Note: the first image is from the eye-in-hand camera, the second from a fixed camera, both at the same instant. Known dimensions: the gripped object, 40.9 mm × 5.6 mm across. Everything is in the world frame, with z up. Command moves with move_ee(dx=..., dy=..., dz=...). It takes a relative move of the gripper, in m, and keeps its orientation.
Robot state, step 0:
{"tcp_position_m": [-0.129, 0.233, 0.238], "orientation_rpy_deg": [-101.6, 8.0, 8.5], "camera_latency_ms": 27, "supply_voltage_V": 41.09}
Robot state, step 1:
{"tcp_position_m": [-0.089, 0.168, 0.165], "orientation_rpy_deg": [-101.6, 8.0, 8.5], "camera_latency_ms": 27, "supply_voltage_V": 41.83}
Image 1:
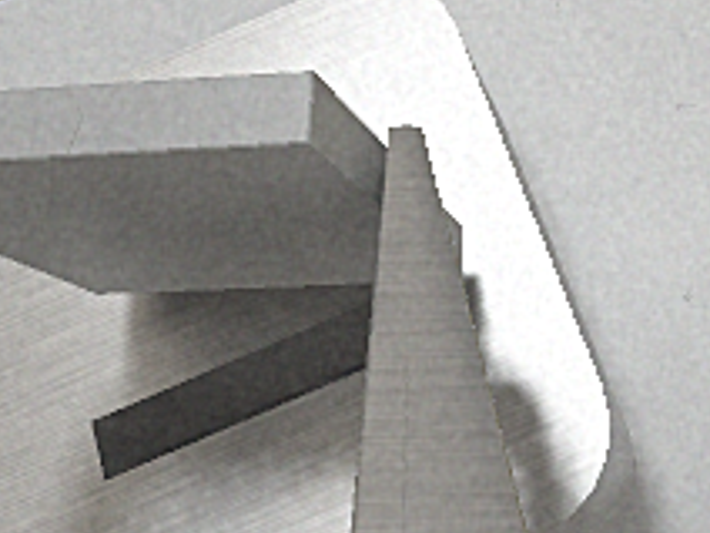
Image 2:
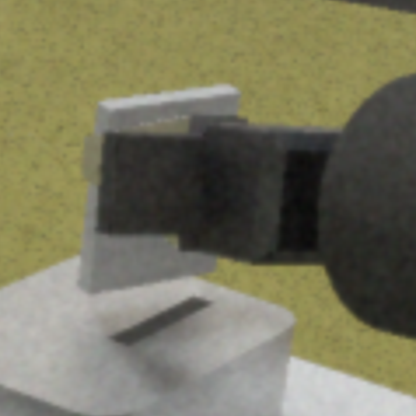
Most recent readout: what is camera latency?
27 ms
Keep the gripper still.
move_ee(dx=0.000, dy=0.000, dz=0.000)
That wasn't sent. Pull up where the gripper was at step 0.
[-0.129, 0.233, 0.238]
